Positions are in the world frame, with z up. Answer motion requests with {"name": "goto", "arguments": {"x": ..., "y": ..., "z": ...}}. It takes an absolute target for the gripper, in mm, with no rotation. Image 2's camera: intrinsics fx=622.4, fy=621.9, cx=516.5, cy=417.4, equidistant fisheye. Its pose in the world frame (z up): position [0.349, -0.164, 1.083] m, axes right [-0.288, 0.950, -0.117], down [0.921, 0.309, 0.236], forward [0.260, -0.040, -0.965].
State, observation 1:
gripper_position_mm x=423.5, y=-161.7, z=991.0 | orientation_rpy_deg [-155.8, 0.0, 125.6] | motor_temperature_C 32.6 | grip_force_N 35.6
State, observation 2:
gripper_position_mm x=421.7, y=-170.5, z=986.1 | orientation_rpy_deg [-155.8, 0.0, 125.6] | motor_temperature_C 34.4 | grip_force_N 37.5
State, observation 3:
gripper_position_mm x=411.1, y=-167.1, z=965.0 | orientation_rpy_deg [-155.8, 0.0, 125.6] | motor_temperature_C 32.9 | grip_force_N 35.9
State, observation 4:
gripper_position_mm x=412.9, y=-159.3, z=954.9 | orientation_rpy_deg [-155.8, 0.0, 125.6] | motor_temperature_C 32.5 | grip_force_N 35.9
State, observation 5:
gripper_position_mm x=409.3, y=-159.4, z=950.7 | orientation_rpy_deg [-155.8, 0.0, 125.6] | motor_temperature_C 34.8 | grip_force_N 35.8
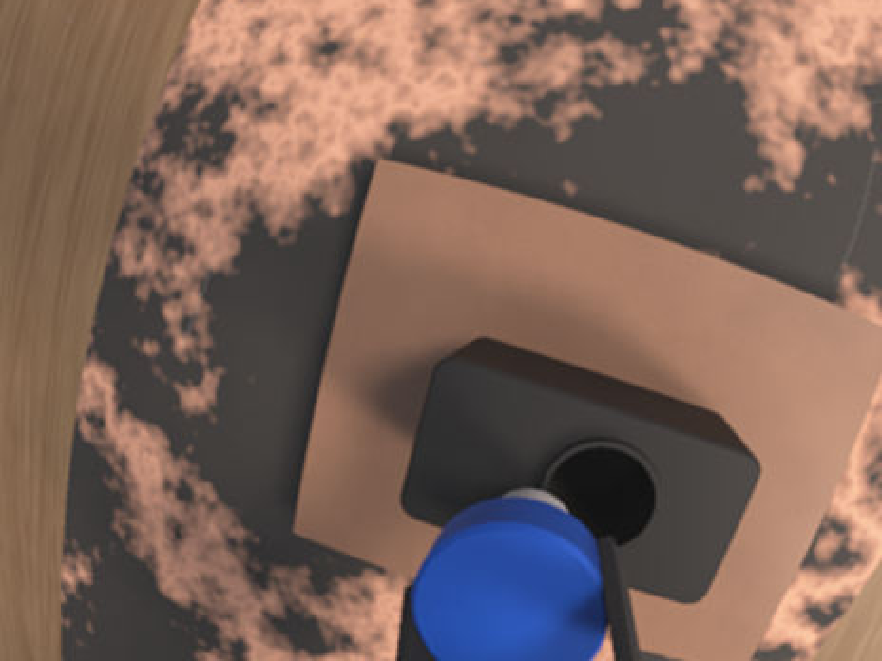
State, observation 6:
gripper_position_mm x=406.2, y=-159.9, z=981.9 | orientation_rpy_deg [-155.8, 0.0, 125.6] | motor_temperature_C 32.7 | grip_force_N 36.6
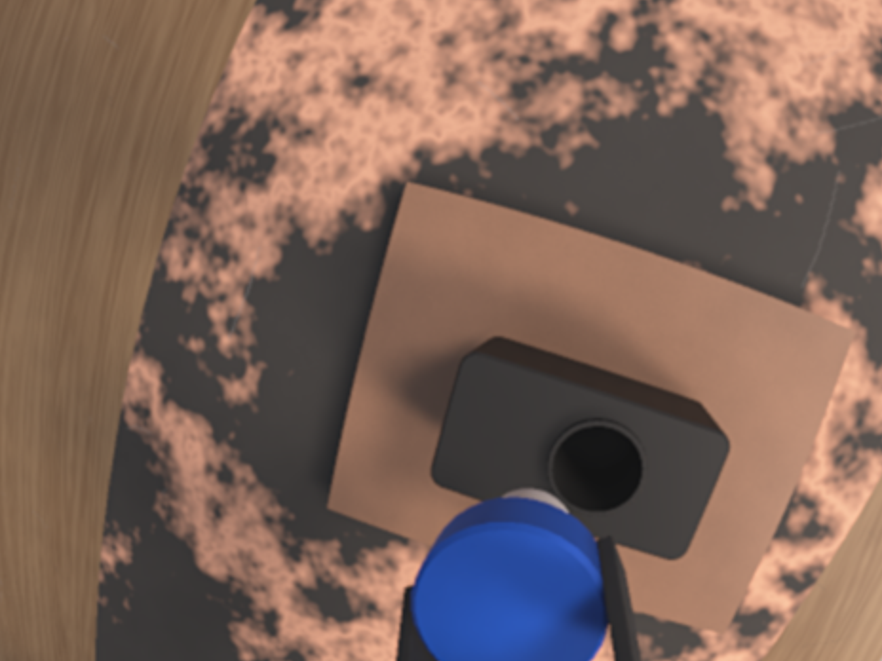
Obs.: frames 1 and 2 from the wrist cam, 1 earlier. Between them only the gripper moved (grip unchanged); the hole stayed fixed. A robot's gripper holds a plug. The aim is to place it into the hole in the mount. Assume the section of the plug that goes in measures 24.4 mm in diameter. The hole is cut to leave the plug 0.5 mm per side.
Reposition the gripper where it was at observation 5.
{"name": "goto", "arguments": {"x": 409.3, "y": -159.4, "z": 950.7}}

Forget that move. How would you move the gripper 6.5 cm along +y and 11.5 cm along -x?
{"name": "goto", "arguments": {"x": 291.2, "y": -94.9, "z": 981.9}}
